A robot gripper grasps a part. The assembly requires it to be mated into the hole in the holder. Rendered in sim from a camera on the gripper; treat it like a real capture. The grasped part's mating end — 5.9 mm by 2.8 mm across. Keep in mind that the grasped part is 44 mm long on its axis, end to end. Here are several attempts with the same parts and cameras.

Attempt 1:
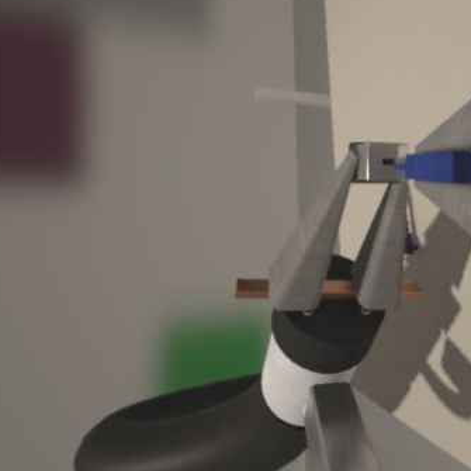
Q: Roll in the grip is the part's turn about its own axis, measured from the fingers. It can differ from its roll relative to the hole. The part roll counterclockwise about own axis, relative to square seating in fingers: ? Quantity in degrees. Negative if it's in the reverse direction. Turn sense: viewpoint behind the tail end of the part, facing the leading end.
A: 0
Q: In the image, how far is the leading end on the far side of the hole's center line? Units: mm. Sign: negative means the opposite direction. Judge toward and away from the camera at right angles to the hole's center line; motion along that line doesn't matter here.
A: 2.5
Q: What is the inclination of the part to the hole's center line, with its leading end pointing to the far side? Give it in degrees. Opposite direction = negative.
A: -4
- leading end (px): [399, 167]
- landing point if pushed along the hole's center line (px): [395, 167]

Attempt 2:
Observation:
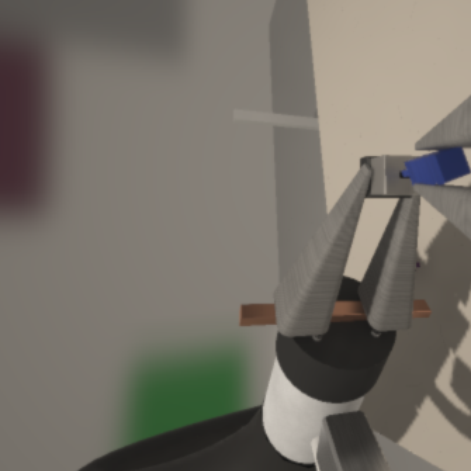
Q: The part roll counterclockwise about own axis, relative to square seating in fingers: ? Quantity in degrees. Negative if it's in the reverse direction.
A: 22
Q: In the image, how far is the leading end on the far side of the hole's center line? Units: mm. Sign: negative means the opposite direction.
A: 0.6
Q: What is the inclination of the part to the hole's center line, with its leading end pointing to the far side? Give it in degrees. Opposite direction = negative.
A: 10
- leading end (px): [408, 171]
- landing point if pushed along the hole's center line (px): [406, 171]

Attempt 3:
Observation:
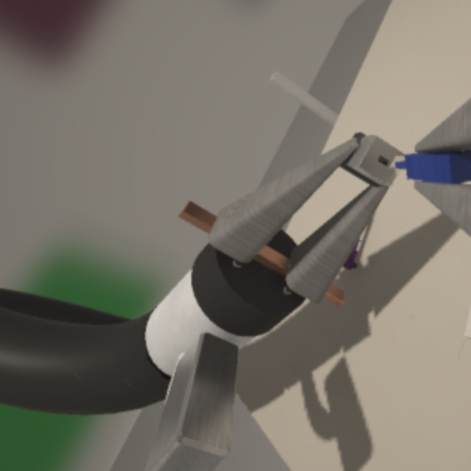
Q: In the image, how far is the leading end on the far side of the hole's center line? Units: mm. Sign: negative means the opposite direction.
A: 1.0
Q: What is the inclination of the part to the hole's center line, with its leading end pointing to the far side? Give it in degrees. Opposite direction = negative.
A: 2
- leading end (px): [401, 164]
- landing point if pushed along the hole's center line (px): [385, 163]

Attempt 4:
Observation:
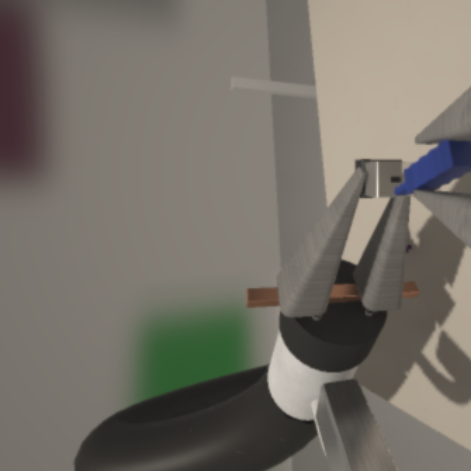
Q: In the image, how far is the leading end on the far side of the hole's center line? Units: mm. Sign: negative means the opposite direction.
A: -5.4
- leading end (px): [400, 192]
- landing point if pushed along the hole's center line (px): [384, 189]

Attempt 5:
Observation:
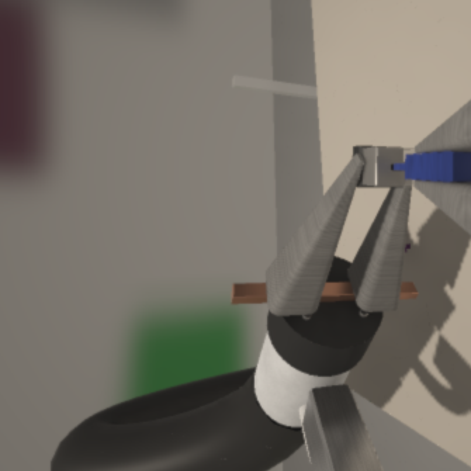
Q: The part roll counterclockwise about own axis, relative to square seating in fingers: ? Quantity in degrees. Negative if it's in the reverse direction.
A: 0
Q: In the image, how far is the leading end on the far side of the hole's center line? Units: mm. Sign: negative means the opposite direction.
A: 0.0
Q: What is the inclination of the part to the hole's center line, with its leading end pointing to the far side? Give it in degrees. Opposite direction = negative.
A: 0
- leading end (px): [399, 167]
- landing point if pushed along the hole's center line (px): [397, 167]

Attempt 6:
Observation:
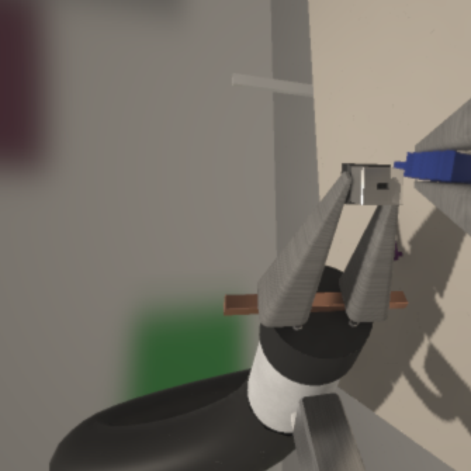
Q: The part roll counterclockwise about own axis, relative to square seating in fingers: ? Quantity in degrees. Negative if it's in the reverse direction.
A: -9
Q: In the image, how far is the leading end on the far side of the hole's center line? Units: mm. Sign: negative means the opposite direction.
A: 3.4
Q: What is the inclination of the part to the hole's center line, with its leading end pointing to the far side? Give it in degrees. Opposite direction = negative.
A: 0
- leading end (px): [399, 165]
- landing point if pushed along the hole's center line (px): [392, 165]

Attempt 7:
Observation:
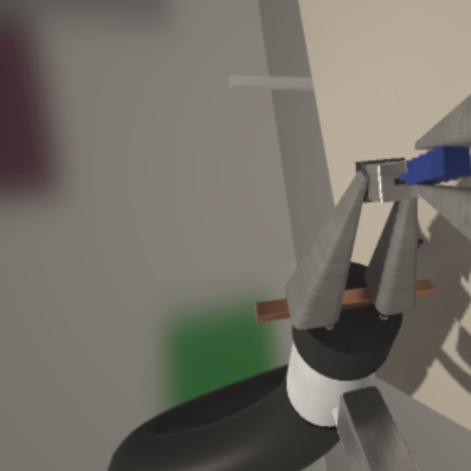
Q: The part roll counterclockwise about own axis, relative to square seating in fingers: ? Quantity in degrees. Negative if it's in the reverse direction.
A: 0
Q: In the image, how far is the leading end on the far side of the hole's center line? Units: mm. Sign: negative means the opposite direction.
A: -0.2
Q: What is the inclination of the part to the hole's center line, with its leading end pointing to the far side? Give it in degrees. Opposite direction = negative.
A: 7
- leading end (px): [405, 177]
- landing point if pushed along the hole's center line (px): [400, 177]

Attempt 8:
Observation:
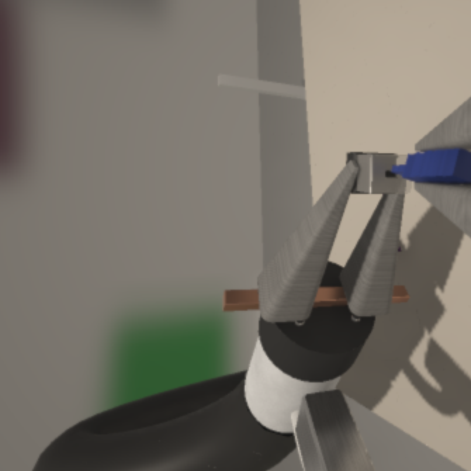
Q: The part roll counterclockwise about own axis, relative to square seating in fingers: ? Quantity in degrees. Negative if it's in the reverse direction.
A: -17
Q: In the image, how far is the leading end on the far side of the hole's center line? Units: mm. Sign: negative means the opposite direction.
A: 0.7
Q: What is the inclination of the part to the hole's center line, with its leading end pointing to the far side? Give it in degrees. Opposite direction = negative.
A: 0
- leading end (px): [397, 170]
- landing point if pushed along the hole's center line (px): [393, 170]
